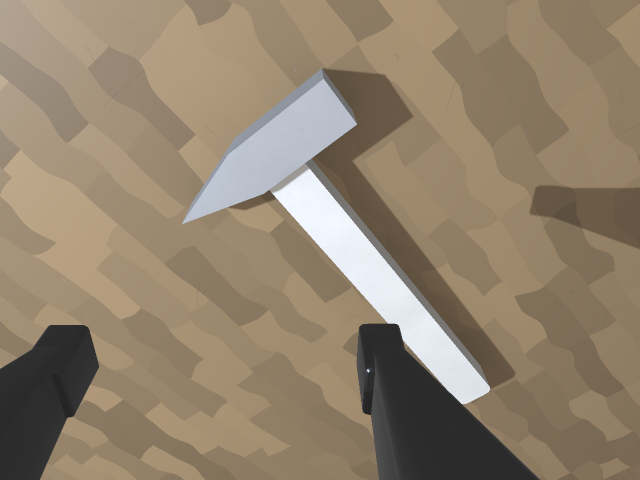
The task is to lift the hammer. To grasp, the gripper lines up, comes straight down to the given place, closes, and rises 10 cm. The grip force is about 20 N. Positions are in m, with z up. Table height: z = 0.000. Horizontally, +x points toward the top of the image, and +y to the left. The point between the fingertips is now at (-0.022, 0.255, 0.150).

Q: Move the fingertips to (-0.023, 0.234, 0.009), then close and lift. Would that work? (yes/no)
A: no
